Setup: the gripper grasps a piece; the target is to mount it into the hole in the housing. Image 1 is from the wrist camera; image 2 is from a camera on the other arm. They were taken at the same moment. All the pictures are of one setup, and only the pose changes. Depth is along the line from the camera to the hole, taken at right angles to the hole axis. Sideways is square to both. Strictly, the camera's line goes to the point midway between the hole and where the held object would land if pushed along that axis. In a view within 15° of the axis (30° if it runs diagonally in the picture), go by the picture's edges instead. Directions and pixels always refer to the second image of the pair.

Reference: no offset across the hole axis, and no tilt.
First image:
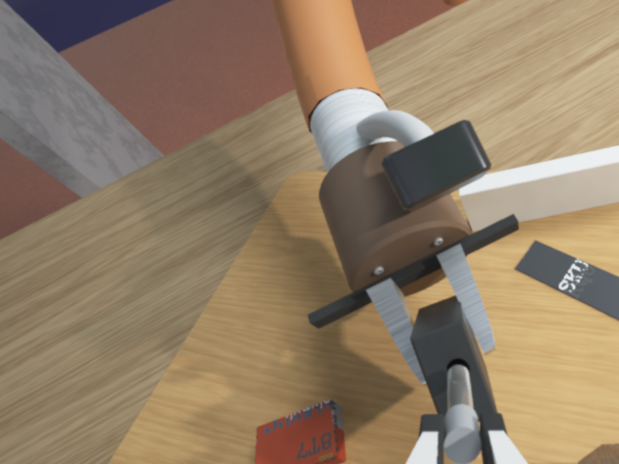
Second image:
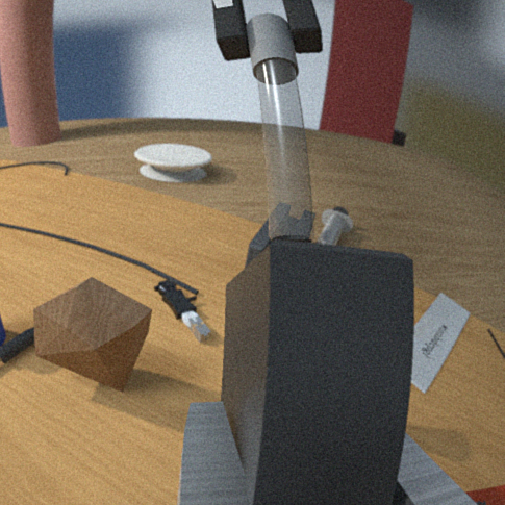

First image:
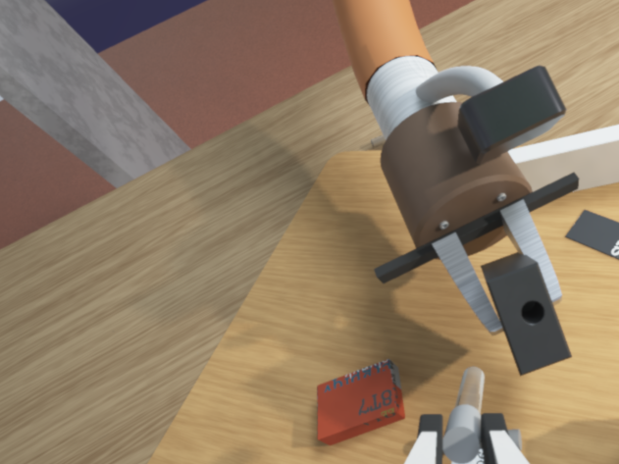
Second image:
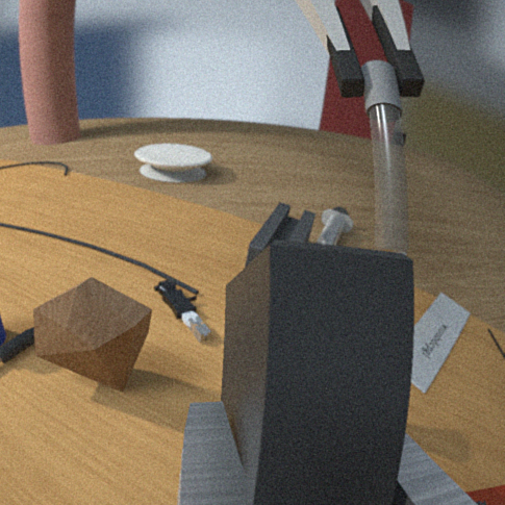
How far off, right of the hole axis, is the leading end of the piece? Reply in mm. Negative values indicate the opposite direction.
22.3
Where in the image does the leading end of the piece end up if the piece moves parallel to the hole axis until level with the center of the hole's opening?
(393, 286)

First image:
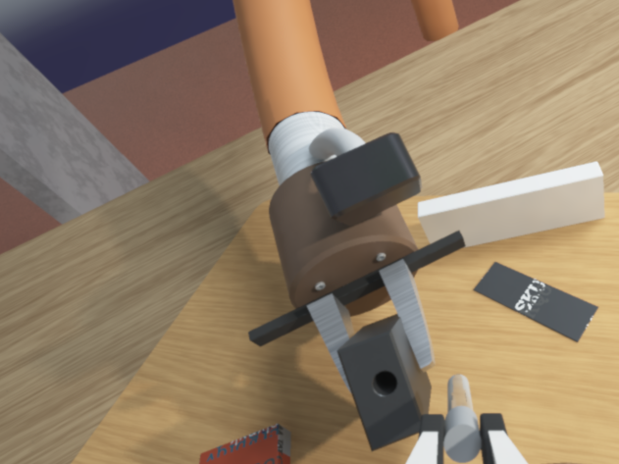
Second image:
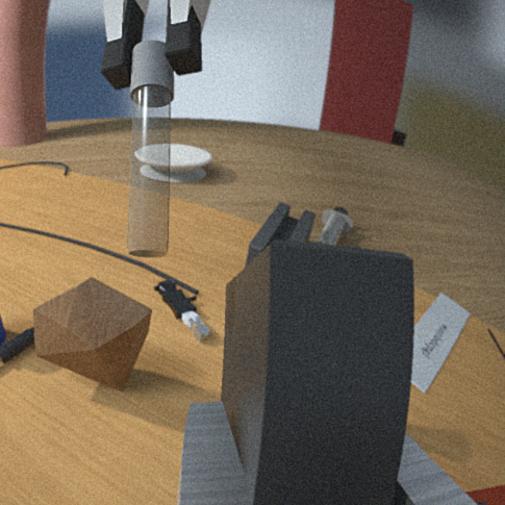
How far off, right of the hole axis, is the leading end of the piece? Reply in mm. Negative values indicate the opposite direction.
-29.2
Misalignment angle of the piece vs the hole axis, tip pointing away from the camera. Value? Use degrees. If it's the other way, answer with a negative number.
0
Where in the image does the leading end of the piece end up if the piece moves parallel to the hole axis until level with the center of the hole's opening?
(146, 268)
